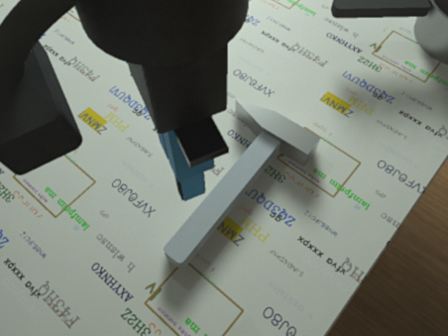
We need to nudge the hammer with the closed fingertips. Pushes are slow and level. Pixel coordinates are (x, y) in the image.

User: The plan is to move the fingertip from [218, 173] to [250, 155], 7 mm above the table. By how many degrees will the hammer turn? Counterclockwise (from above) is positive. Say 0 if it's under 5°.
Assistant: 16
